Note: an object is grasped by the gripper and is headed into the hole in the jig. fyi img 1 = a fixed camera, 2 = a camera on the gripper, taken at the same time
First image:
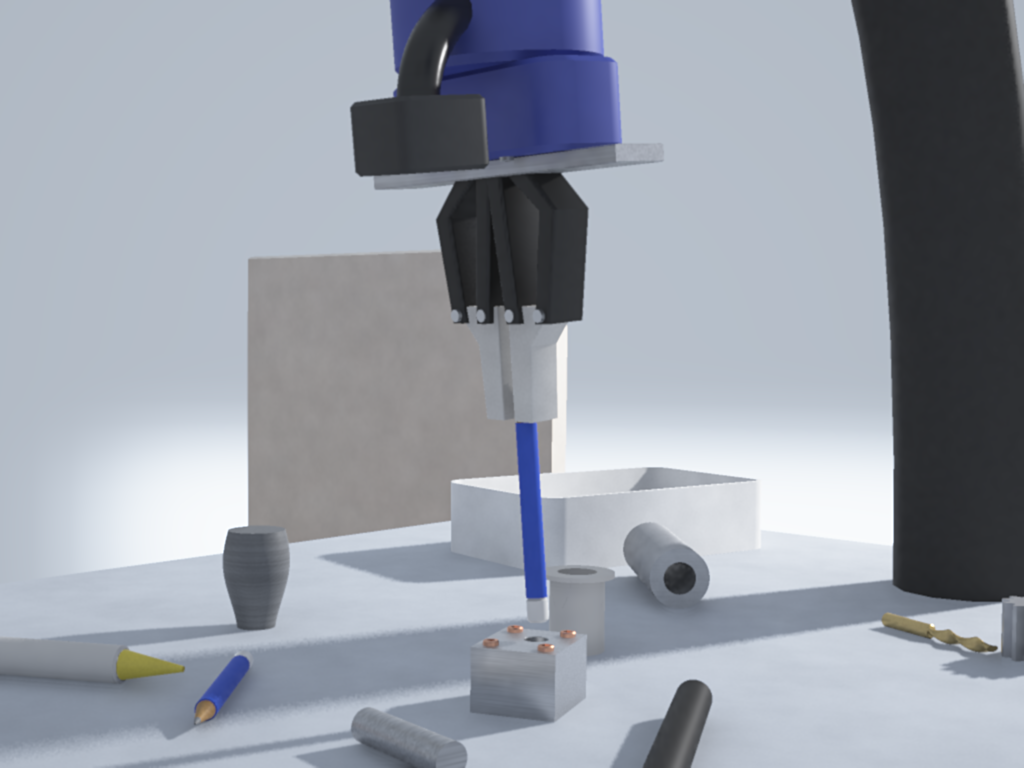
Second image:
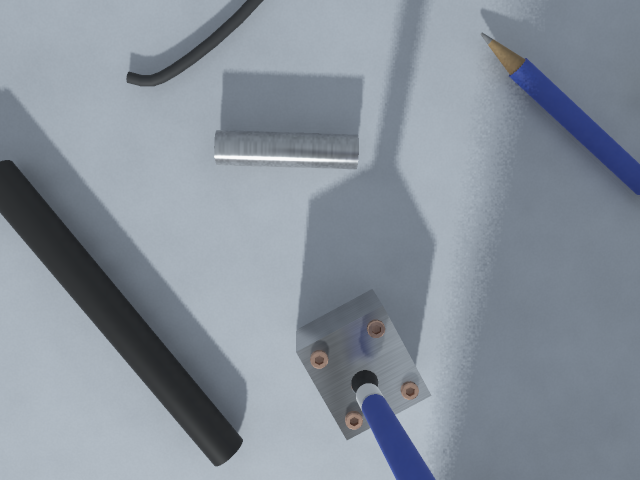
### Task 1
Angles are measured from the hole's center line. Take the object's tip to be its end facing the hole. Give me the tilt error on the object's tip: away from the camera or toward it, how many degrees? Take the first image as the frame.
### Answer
Toward the camera, 5°
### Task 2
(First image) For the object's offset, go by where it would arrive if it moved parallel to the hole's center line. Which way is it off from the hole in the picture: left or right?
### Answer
Right
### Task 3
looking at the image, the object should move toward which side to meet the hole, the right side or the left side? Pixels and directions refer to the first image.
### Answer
the left side
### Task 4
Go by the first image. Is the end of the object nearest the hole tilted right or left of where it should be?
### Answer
right
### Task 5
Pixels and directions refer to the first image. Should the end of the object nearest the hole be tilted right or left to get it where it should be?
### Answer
left
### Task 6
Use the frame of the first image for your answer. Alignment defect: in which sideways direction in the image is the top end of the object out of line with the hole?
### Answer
Left
